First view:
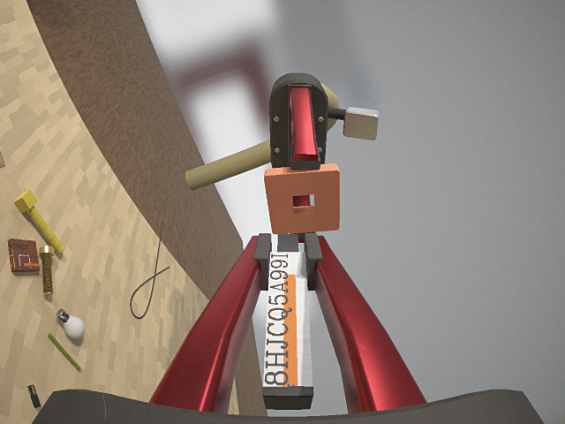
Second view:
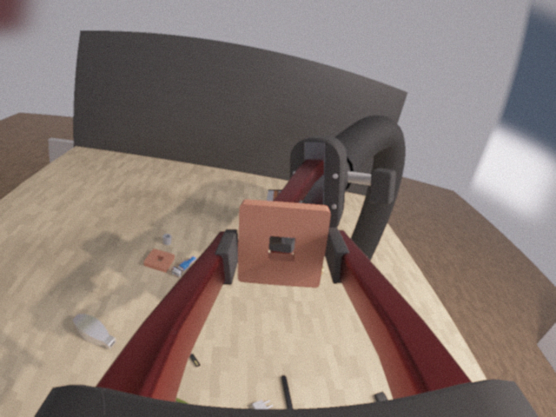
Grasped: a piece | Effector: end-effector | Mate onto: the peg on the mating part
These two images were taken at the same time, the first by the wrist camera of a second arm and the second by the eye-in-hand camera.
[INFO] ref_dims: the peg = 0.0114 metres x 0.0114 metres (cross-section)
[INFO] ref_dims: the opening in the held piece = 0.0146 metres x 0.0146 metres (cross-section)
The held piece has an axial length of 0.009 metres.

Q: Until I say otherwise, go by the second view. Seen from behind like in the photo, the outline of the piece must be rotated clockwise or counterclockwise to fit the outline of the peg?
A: counterclockwise
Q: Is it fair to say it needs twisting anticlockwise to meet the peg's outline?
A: Yes
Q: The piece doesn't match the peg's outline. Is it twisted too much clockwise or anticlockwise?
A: clockwise
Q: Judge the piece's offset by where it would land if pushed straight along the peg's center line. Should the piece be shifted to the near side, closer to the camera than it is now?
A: No
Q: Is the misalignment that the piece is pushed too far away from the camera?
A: No
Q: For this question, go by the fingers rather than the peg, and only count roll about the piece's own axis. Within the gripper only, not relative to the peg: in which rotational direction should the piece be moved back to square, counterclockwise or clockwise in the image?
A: Counterclockwise
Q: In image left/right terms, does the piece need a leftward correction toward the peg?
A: Yes
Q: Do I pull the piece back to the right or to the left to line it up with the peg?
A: left
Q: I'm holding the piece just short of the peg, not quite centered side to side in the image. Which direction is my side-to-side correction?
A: Leftward.
